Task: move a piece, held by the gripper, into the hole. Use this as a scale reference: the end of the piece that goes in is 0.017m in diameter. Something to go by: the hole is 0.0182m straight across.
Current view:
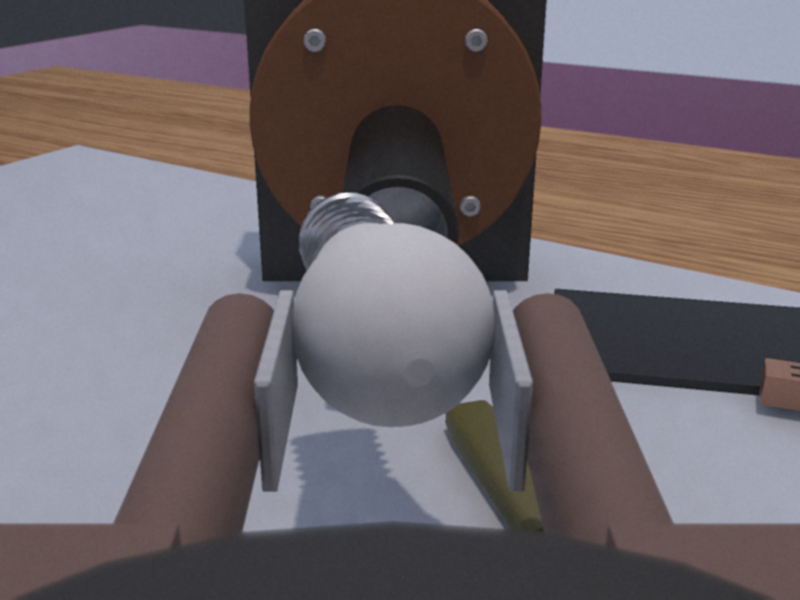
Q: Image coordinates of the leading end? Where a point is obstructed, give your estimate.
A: (346,237)
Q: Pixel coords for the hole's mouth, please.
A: (397,235)
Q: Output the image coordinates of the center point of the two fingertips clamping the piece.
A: (393,338)
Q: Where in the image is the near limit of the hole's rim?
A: (401,187)
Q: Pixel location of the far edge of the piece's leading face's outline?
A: (344,279)
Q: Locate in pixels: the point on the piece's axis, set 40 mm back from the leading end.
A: (402,341)
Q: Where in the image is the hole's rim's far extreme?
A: (394,280)
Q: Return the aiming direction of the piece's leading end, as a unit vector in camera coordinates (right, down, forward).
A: [-0.23, -0.40, 0.89]
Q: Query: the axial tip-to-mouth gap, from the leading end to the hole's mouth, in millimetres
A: 9.5 mm
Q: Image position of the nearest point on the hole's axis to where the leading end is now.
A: (397,254)
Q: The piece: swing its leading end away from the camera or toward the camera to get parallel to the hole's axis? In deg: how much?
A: toward, 1°
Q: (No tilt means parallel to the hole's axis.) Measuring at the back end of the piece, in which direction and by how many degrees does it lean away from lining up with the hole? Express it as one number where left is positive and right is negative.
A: -13°
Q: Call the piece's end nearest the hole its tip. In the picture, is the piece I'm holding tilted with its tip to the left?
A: Yes
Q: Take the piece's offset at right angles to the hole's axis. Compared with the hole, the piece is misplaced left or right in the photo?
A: Left
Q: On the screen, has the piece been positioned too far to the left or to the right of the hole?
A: It has been positioned too far to the left.
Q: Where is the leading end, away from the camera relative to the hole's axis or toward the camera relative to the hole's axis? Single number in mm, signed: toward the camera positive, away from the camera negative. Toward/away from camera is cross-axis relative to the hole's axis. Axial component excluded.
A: 2.5
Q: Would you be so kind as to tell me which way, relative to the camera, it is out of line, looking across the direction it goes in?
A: Toward the camera
